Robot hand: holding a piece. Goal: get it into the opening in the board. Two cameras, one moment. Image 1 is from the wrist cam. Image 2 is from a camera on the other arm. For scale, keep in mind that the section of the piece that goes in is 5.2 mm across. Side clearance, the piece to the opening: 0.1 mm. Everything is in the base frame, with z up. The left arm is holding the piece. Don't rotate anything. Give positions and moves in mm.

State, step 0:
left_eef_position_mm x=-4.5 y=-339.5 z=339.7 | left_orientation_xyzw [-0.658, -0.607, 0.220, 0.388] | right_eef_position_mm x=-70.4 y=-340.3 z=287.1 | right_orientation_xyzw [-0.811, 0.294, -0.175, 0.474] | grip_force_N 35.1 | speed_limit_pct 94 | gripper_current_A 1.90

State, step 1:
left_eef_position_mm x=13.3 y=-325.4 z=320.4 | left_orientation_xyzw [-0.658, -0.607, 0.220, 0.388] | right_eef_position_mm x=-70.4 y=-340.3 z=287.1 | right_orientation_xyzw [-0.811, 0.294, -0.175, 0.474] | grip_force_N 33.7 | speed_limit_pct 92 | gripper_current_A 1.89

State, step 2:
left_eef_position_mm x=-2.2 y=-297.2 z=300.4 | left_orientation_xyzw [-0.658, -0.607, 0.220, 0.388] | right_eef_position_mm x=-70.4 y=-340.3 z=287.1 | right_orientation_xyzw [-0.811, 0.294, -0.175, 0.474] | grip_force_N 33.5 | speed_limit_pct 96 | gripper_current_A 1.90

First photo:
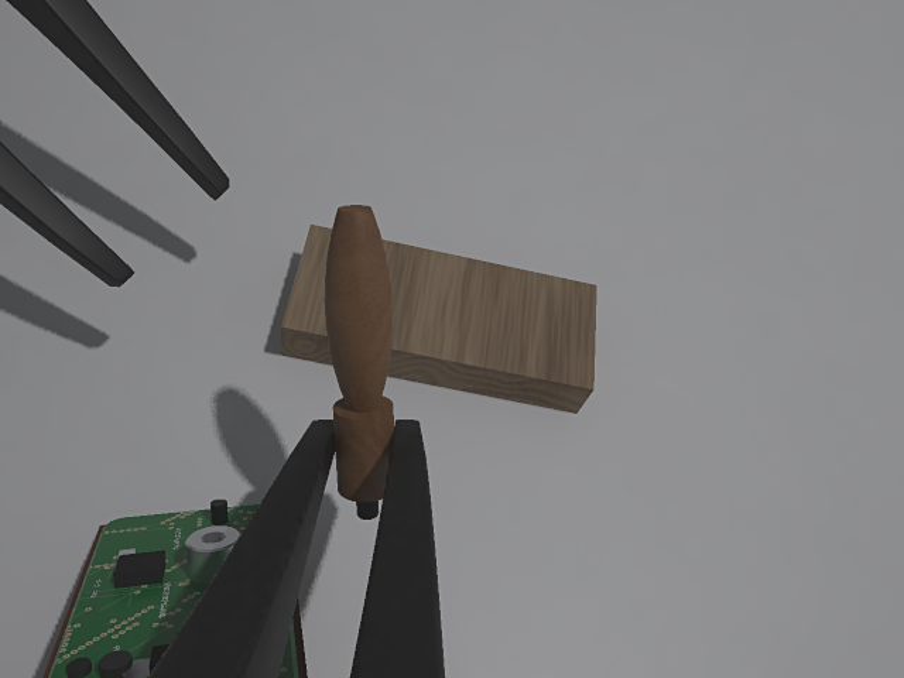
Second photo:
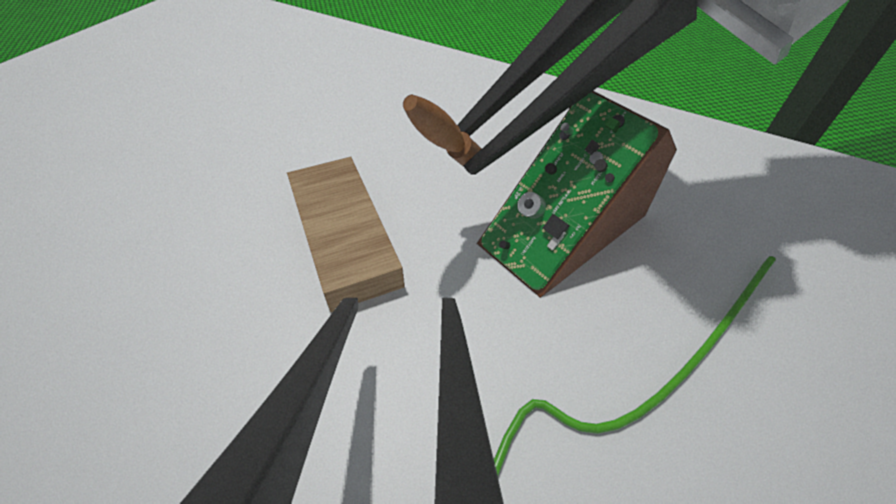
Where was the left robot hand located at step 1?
x=13.3 y=-325.4 z=320.4
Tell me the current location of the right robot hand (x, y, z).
x=-70.4 y=-340.3 z=287.1
